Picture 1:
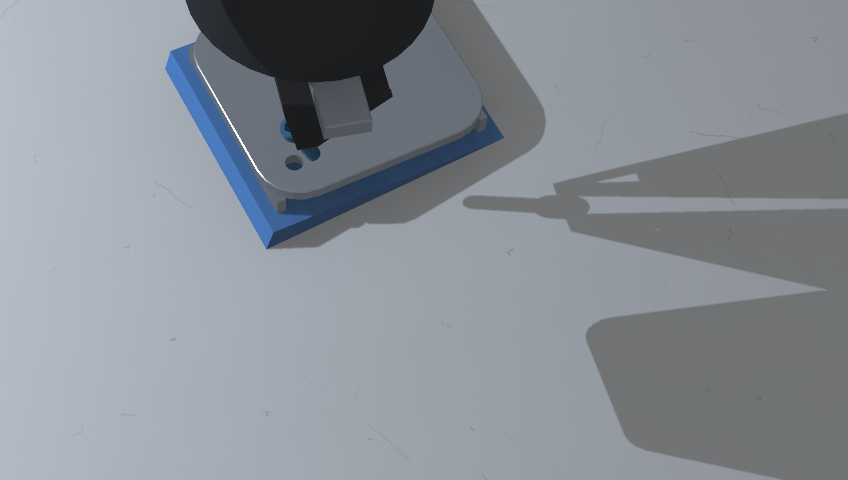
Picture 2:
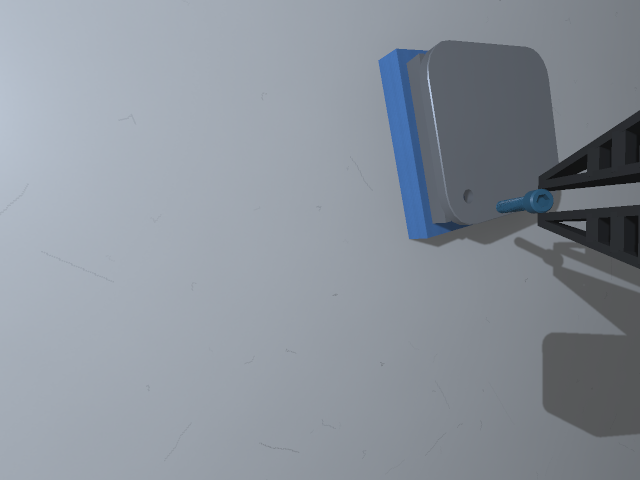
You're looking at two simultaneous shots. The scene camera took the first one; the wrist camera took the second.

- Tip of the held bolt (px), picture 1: [313, 154]
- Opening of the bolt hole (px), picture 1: [294, 162]
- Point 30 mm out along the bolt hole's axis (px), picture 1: [296, 110]
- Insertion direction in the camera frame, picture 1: [-0.08, 0.51, 0.86]
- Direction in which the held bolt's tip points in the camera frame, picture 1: [0.30, 0.39, 0.87]
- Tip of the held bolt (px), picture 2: [501, 207]
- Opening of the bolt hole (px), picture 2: [468, 196]
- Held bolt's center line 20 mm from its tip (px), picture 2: [542, 200]
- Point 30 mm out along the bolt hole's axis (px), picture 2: [550, 184]
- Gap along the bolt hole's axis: 11.0 mm
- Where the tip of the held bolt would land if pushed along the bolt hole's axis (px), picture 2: [476, 209]
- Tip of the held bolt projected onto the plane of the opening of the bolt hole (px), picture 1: [312, 173]
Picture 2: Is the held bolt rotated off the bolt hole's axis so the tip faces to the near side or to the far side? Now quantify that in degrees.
Far side, 22.9°
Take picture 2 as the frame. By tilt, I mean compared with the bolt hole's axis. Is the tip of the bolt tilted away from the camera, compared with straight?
Yes
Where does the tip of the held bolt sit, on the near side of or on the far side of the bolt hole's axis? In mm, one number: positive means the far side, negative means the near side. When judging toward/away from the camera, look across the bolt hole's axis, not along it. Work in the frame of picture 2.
4.0
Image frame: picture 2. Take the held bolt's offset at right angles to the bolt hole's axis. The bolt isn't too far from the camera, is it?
Yes, it is.
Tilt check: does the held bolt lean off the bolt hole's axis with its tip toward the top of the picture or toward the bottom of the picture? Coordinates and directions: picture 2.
Down
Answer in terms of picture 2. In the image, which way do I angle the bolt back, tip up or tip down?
Tip up
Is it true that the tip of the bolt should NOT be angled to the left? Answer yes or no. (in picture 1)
no
